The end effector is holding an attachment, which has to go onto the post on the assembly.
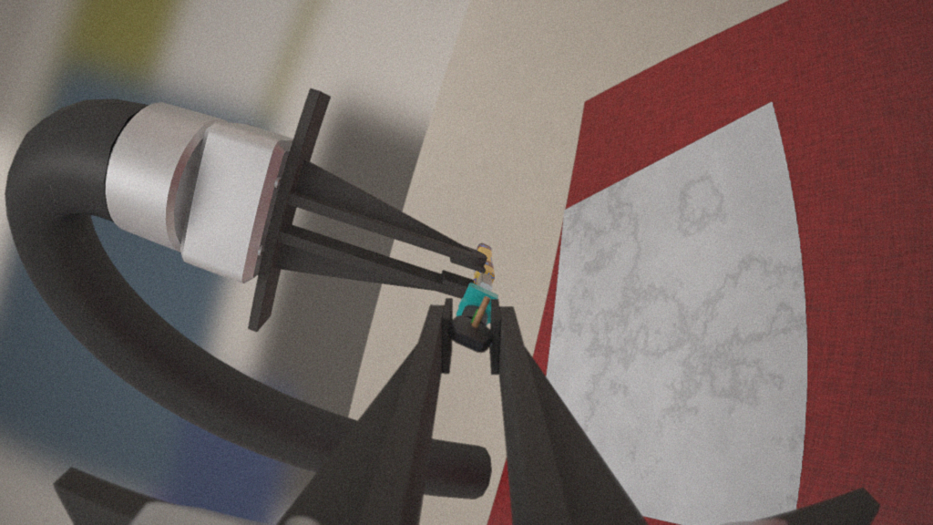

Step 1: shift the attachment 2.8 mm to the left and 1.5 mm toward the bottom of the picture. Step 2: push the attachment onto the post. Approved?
No. That move goes the wrong way. Tilt the attachment's rear end 2° to the right and 7° toward the bottom of the picture, pivoting on its leading end. Move the attachment 2.8 mm to the right and 1.5 mm toward the bottom of the picture. Then guide it straight on.
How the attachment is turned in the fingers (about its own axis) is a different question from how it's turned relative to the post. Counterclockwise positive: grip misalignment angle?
-23°
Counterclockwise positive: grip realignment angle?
+23°
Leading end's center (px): [478, 302]
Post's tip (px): [484, 289]
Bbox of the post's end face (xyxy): [475, 281, 493, 298]
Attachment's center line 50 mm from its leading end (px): [471, 331]
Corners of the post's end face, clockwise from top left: [481, 281], [493, 286], [487, 298], [475, 292]
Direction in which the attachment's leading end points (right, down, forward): [0.08, -0.08, 0.99]
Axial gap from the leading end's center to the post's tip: 25.7 mm
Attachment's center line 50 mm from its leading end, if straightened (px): [477, 349]
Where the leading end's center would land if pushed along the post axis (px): [478, 286]
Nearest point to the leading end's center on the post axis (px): [485, 306]
